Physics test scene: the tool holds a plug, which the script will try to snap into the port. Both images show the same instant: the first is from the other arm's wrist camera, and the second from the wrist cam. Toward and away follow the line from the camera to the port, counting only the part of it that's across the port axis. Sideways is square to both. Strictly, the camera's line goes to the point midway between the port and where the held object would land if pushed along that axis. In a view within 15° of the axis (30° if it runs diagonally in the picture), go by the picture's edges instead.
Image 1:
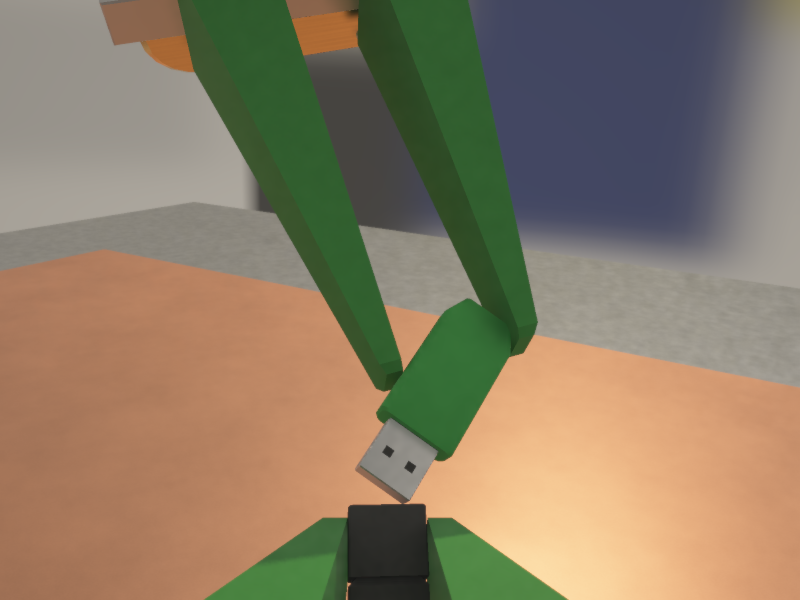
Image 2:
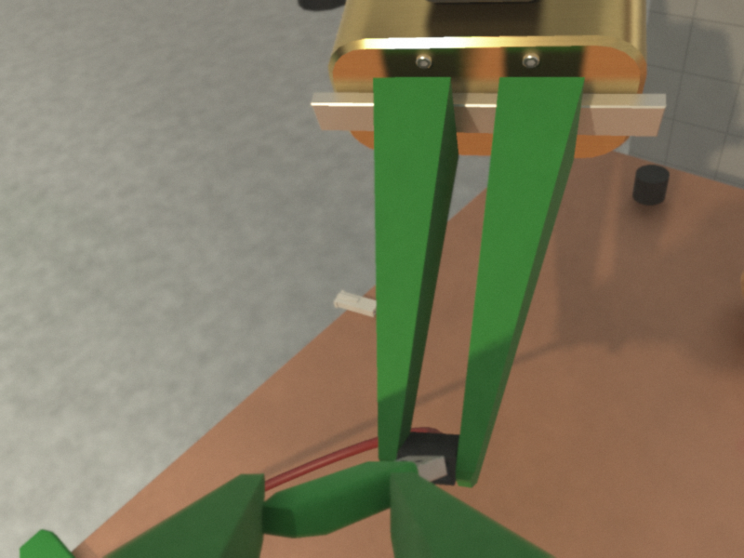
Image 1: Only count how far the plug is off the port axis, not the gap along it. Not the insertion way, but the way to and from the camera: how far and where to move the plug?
2 mm farther from the camera
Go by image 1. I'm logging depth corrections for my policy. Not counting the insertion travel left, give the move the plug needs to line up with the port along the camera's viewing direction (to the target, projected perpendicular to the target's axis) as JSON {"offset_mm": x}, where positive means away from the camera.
{"offset_mm": 2}
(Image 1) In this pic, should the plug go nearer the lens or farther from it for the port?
Farther
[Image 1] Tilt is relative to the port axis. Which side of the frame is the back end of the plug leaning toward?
Right
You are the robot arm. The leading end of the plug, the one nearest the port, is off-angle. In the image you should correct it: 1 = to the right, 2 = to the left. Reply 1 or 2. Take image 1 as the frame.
1
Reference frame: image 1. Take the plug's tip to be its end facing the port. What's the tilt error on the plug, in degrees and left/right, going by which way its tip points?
33° left
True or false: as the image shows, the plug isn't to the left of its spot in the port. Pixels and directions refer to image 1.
False
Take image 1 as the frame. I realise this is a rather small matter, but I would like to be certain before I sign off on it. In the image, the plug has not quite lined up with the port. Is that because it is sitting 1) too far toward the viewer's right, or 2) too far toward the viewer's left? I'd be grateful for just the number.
2
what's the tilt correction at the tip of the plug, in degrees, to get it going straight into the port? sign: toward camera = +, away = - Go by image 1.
-5°
